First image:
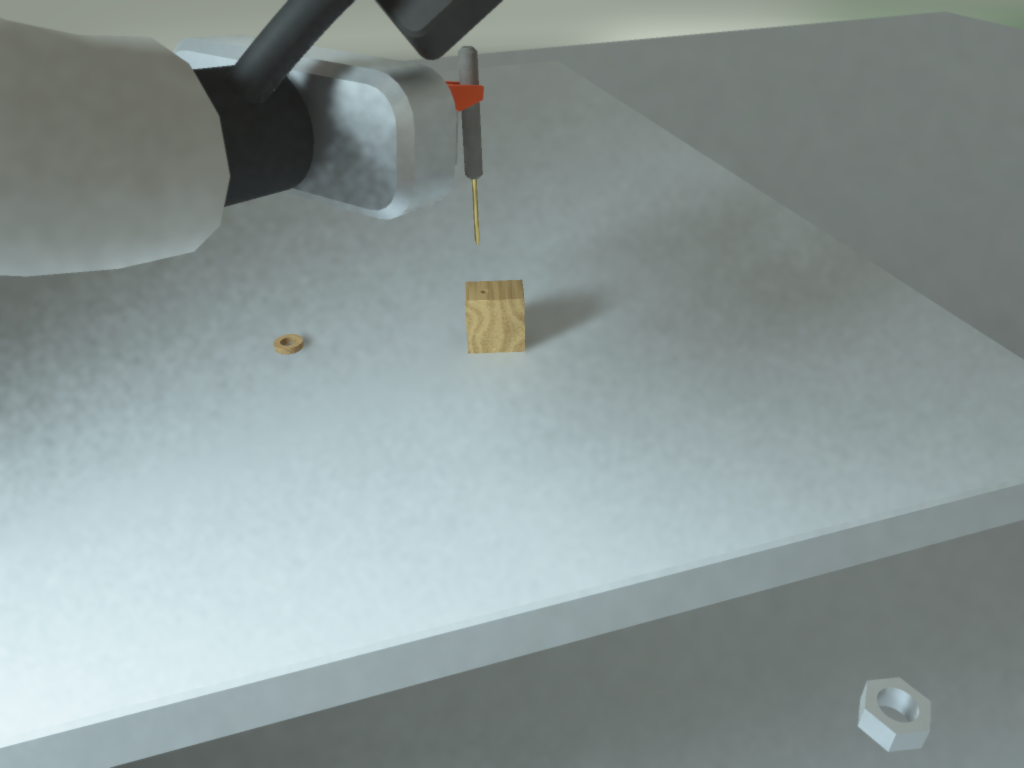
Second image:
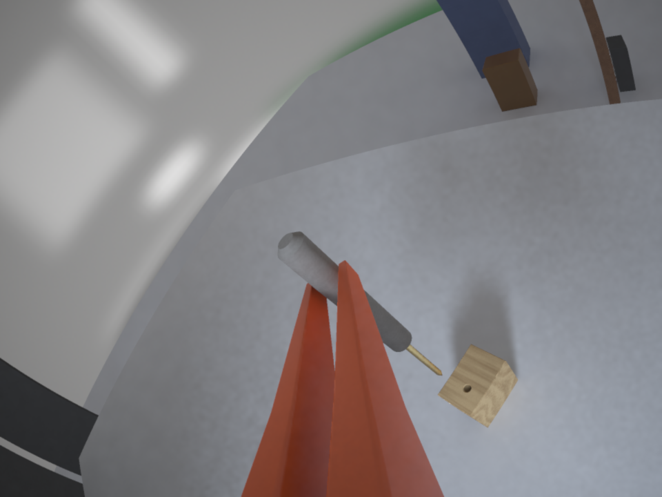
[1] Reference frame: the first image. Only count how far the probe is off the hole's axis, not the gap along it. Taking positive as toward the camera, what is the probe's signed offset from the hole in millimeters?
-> -2 mm

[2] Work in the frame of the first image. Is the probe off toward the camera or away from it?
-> away

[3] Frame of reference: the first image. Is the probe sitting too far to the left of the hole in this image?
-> Yes

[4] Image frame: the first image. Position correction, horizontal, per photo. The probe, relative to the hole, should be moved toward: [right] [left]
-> Right
